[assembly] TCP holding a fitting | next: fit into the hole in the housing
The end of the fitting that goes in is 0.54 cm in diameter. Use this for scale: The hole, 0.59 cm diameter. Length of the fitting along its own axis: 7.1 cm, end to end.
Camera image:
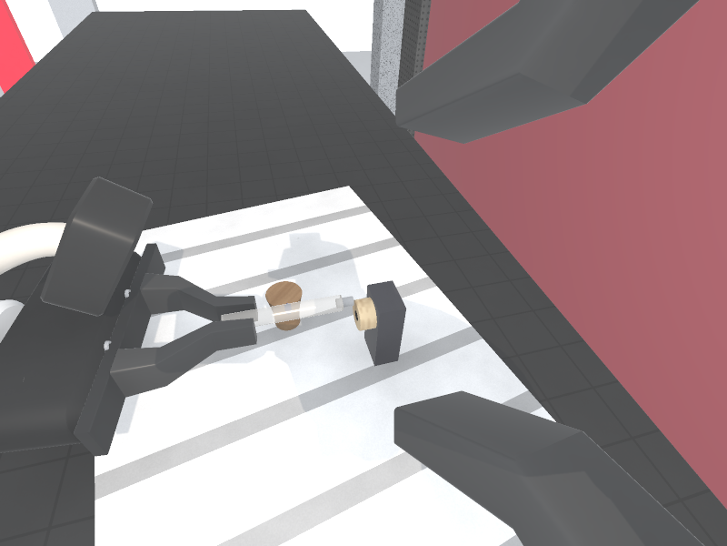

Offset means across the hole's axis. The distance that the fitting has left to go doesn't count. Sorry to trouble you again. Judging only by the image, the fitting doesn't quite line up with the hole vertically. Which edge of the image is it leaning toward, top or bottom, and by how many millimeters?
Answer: Top, 8.6 mm
